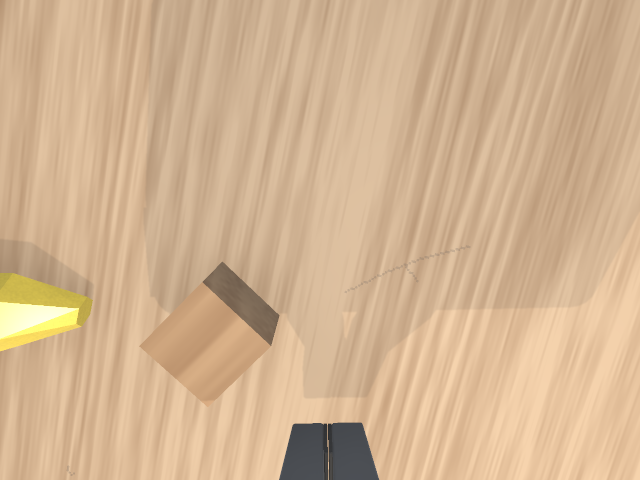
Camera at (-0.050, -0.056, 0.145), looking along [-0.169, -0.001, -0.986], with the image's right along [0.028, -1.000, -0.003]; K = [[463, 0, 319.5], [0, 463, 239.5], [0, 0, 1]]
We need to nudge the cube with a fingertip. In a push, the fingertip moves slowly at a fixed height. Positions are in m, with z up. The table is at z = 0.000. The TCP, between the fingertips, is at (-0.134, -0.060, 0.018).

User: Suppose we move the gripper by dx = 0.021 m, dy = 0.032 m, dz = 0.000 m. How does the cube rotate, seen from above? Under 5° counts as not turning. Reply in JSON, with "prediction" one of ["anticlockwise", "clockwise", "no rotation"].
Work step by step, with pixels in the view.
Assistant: The push goes from (327, 441) to (221, 372).
In the view, it goes mostly left.
The center of mass is at (215, 329). Projected to the push's height, it's at (211, 335).
The push's line passes below the center of mass.
Pushing left, below the center of mass, turns it clockwise.
Answer: {"prediction": "clockwise"}
